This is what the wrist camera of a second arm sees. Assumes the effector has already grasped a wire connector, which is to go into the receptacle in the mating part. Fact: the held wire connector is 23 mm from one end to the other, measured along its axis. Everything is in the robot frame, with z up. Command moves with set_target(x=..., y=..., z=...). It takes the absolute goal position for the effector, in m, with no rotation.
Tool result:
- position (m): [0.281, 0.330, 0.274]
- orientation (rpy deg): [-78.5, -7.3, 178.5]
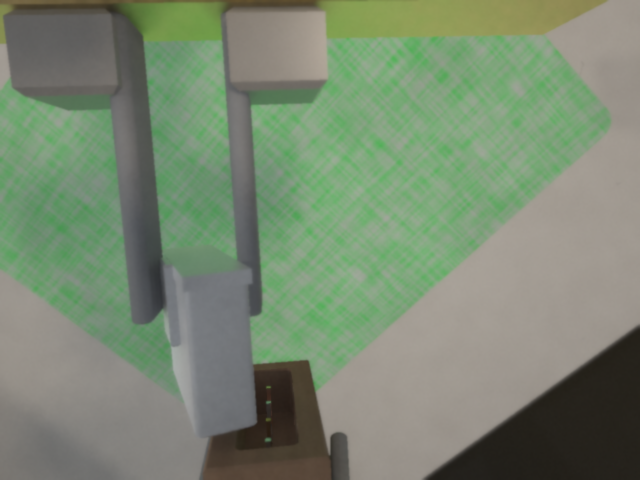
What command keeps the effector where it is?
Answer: set_target(x=0.281, y=0.330, z=0.274)
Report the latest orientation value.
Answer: [-78.5, -7.3, 178.5]
